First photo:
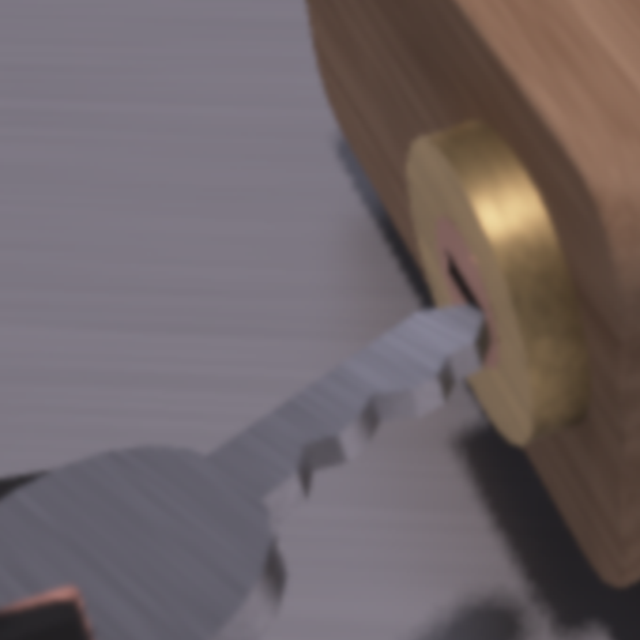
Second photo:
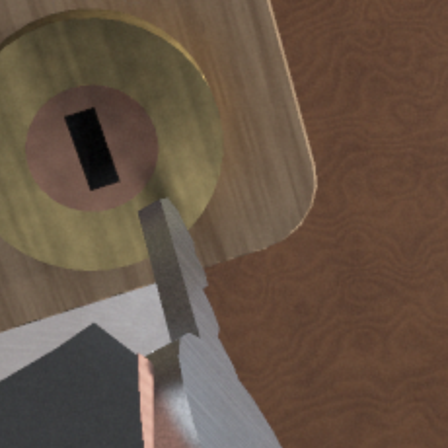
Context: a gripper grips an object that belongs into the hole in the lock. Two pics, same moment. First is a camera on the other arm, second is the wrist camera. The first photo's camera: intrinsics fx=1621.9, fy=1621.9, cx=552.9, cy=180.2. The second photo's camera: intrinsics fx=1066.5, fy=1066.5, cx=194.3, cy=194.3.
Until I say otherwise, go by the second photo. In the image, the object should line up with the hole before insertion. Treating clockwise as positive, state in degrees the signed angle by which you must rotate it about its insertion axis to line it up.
+14°
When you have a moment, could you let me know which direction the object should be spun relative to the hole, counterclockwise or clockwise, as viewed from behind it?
Clockwise
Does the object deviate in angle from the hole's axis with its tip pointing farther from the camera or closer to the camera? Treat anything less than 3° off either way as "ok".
closer
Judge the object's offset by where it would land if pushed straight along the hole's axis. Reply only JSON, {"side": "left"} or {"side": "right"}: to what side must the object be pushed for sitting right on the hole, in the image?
{"side": "left"}
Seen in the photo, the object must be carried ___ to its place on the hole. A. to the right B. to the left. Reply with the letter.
B
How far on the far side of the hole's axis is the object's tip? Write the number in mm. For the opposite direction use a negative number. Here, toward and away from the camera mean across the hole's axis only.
7
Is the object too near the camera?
No
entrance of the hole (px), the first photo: [466, 292]
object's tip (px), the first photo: [479, 322]
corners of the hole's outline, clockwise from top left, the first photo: [446, 247], [485, 311], [487, 338], [449, 274]
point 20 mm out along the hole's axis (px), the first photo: [246, 369]
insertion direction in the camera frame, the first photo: [0.91, -0.30, 0.29]
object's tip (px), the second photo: [162, 211]
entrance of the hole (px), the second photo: [92, 149]
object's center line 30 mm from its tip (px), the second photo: [225, 429]
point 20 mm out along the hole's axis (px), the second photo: [94, 216]
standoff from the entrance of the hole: 2 mm
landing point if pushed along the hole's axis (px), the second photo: [161, 204]
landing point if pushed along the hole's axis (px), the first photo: [501, 314]
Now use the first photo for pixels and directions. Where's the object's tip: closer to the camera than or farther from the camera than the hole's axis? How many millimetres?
closer, 9 mm
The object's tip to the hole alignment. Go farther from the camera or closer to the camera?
farther
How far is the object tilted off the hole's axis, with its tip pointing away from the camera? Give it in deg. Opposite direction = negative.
14
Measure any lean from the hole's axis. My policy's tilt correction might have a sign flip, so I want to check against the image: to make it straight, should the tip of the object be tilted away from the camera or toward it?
The tip should be tilted toward the camera.
